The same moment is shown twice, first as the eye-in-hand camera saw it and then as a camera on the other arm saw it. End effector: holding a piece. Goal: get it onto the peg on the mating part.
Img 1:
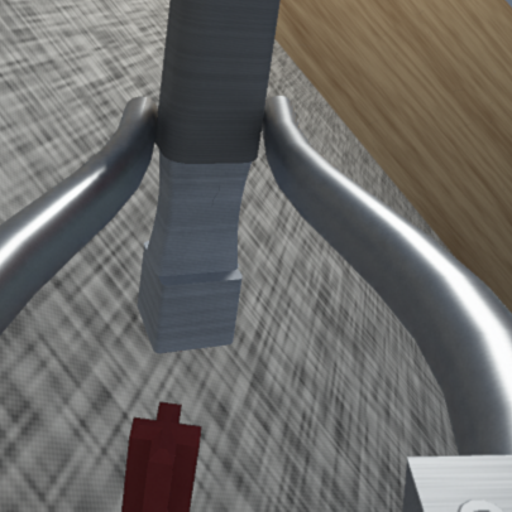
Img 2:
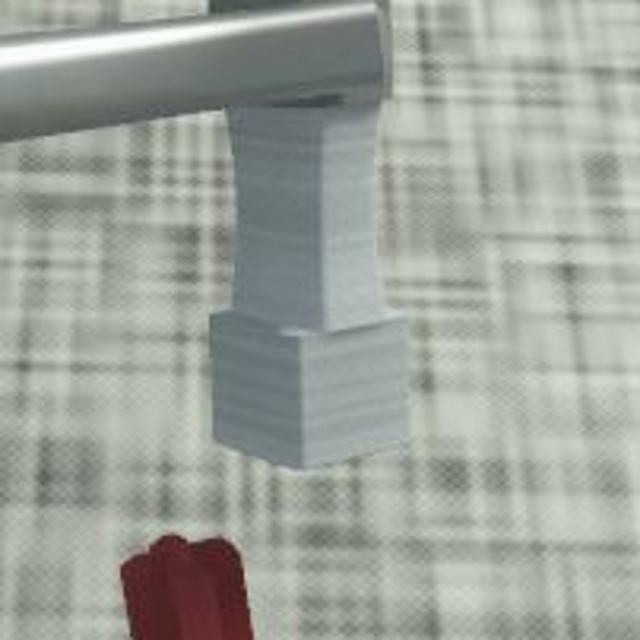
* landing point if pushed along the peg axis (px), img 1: [179, 357]
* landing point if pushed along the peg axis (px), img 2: [321, 516]

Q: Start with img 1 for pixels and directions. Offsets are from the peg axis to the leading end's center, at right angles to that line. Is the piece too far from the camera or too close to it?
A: Too far from the camera, by 21.1 mm.
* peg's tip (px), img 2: [177, 547]

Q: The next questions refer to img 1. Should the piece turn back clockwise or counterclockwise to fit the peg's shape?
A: clockwise

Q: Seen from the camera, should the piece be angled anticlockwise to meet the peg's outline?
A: No
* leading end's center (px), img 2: [311, 443]
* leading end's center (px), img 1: [183, 324]
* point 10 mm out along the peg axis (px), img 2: [167, 480]
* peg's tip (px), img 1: [166, 425]
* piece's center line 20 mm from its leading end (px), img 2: [307, 304]

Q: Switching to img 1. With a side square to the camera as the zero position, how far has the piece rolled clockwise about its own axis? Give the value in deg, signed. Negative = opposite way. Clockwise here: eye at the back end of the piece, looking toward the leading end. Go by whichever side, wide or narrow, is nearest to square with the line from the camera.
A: -21

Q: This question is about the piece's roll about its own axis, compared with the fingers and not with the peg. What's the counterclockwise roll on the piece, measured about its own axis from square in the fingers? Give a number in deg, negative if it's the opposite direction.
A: +19
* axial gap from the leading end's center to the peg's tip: 11.0 mm

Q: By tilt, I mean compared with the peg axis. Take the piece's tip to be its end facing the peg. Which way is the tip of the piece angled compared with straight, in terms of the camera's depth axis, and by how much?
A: Toward the camera, 7°

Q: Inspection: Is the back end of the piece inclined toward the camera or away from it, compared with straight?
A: The back end is inclined 7° away from the camera.
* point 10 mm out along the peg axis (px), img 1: [171, 392]
